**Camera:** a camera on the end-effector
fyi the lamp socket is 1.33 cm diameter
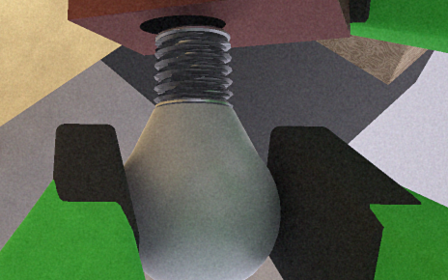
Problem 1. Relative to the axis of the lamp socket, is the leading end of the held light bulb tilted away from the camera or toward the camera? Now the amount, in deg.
away, 5°
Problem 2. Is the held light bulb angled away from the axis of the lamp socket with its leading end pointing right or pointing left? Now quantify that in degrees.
0°
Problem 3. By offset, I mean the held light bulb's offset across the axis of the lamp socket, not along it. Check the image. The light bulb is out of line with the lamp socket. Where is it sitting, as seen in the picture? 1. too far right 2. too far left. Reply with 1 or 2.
1
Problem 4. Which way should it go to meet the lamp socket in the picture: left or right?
Left
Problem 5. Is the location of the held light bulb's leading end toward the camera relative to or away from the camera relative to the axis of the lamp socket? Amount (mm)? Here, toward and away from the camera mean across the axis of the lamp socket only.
away, 0.7 mm
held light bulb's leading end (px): (192, 36)
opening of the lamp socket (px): (182, 26)
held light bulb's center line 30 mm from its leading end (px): (194, 232)
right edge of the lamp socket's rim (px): (225, 24)
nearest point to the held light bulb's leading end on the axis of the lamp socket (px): (182, 35)
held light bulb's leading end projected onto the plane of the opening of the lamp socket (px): (192, 27)
